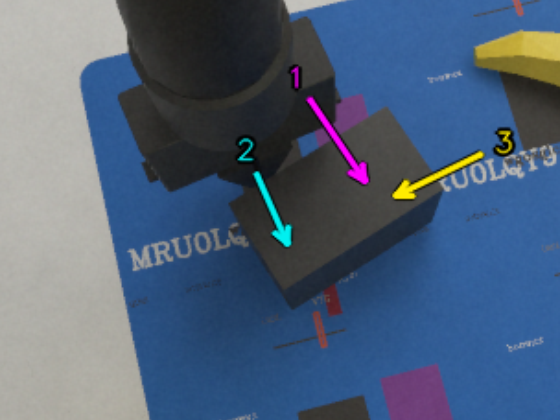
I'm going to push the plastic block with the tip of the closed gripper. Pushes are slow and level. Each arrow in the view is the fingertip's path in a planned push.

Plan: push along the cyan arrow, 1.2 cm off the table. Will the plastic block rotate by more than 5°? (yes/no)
yes

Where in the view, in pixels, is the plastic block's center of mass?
(337, 213)

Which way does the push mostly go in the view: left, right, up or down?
down

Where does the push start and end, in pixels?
From (256, 174) to (287, 243)
